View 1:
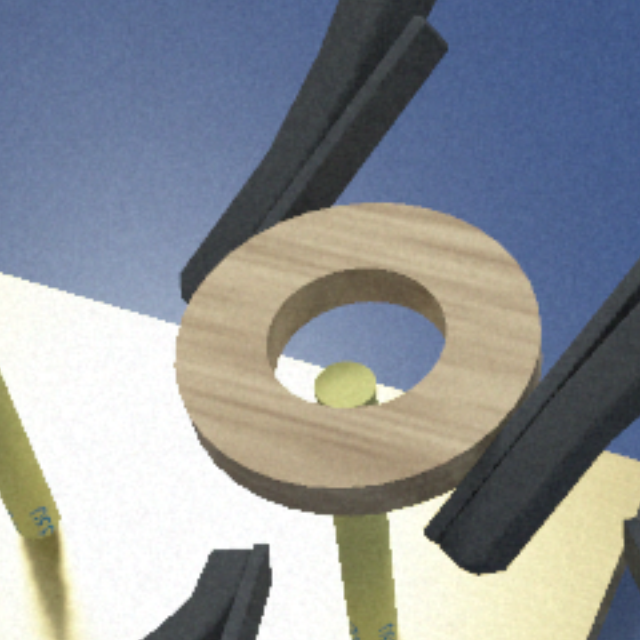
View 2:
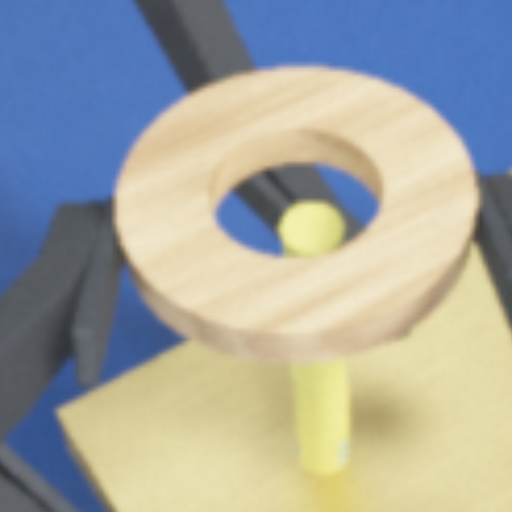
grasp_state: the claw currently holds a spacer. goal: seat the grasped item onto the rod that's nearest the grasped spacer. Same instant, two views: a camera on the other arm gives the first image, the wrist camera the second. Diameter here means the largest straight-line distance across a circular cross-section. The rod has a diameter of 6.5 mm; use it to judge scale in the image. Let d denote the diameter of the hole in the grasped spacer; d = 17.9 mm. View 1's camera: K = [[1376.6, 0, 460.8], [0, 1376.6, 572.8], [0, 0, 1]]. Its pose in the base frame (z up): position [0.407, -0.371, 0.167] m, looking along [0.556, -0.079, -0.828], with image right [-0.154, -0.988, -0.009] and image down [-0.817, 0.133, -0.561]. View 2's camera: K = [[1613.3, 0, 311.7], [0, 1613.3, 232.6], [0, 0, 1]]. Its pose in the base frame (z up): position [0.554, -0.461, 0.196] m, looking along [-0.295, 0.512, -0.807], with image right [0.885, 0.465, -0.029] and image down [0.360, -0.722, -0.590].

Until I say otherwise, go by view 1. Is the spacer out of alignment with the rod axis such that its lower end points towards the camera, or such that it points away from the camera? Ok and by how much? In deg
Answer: Away, 3°
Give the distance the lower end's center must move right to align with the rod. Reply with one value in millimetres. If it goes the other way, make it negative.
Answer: -2
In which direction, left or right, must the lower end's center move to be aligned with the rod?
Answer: Left
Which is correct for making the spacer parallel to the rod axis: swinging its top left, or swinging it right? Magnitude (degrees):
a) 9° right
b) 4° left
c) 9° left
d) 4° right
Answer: d
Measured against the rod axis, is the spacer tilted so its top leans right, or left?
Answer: Left
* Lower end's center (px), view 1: (363, 368)
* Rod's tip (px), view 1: (345, 384)
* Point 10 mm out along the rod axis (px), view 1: (336, 315)
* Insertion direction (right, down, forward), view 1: [0.01, 0.56, 0.83]
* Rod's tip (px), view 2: (312, 227)
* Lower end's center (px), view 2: (297, 224)
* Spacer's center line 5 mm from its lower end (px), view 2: (295, 191)
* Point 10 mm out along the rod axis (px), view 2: (309, 168)
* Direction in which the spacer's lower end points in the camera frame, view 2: [0.03, 0.66, 0.75]
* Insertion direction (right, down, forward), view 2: [0.03, 0.59, 0.81]
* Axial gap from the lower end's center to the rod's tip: 3 mm
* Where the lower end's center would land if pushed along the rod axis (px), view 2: (298, 239)
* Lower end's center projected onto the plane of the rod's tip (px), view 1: (365, 386)
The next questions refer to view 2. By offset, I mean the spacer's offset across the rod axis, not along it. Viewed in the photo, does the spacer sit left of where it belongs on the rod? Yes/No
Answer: Yes
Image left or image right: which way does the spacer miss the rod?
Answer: Image left
